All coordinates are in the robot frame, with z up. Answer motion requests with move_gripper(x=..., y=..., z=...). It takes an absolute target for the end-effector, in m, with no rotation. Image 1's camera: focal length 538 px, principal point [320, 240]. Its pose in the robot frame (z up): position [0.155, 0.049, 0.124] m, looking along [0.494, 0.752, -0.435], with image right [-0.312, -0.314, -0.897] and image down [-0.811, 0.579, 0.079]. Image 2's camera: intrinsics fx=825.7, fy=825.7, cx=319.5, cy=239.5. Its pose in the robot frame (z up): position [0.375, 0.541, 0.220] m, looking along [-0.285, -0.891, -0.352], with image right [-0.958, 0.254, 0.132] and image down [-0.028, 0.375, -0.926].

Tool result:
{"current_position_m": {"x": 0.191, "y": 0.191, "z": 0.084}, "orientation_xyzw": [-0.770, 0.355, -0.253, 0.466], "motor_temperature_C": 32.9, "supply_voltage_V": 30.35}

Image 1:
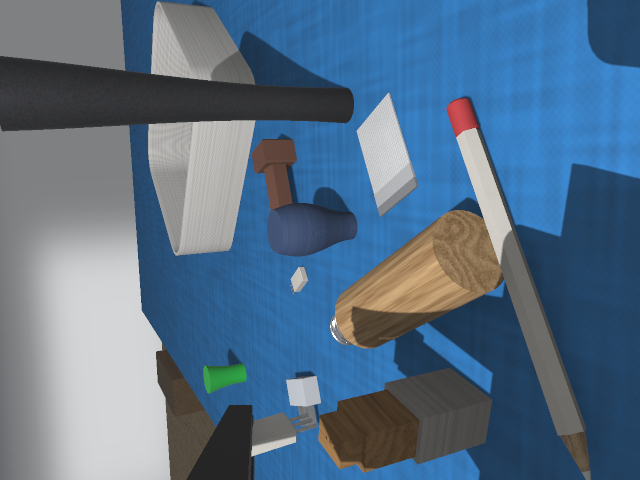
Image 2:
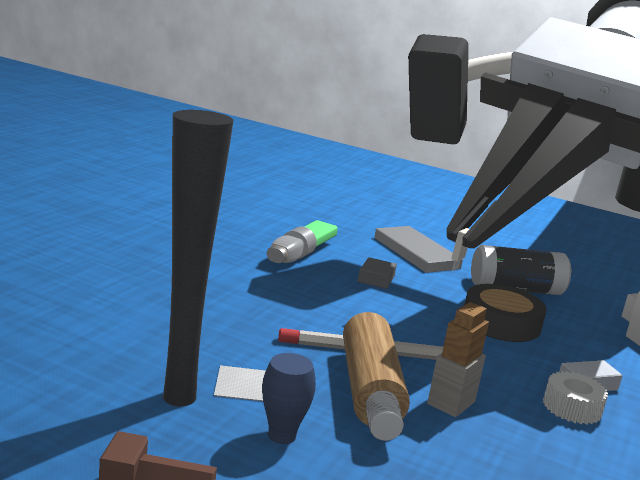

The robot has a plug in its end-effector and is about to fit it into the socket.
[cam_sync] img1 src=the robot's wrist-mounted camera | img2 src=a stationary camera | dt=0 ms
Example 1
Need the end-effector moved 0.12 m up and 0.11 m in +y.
move_gripper(x=0.191, y=0.301, z=0.204)
